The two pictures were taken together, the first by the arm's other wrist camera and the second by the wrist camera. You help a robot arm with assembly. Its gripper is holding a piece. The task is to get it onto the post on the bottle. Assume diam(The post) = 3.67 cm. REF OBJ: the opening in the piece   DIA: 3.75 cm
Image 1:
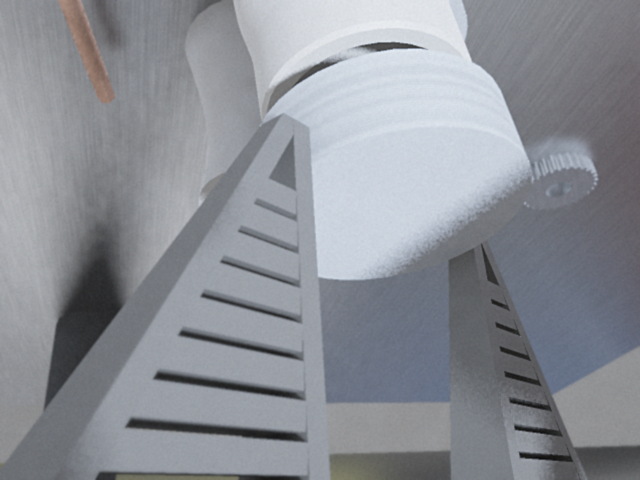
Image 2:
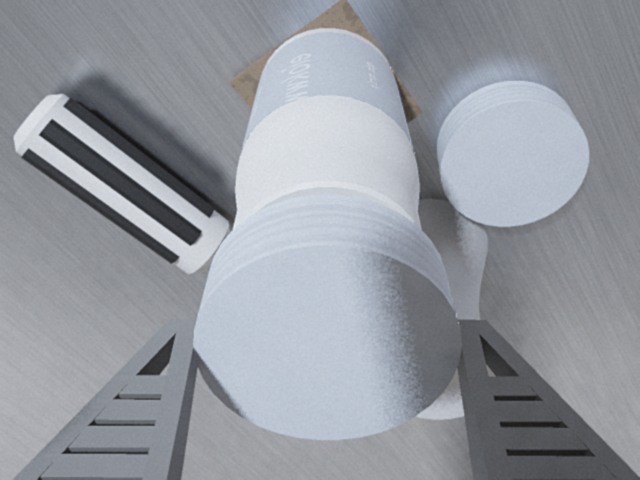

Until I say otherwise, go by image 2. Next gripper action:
It's lined up and straight, so guide it straight on.
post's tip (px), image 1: (369, 111)
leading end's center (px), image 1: (377, 145)
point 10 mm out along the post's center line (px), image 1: (381, 157)
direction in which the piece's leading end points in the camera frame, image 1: [-0.15, -0.86, 0.49]
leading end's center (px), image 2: (327, 296)
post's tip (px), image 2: (327, 270)
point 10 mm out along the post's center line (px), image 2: (327, 305)
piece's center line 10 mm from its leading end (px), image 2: (327, 336)
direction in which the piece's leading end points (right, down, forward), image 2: [0.01, -0.57, 0.82]
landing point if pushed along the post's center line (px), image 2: (327, 270)
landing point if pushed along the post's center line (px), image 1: (369, 111)
